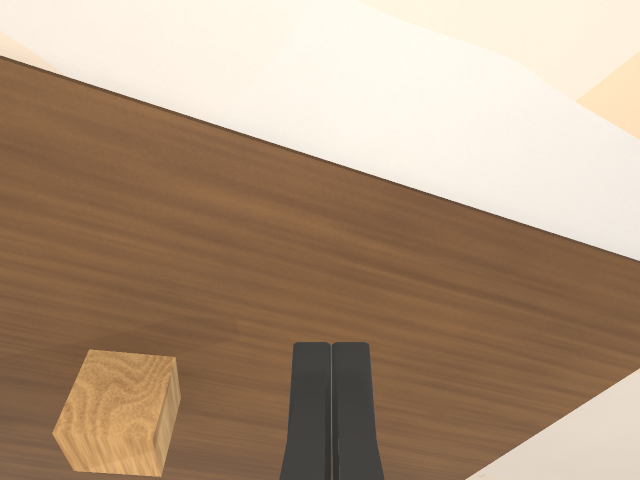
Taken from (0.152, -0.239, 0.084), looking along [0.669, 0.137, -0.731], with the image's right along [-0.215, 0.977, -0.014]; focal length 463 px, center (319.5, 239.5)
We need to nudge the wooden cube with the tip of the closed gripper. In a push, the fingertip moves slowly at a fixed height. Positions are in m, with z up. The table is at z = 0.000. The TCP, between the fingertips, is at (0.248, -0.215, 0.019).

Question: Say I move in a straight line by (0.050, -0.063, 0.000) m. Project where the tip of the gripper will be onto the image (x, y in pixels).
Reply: (90, 416)

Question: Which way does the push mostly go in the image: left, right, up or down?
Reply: left

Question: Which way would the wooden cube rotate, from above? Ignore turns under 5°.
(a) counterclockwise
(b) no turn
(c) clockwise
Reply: a
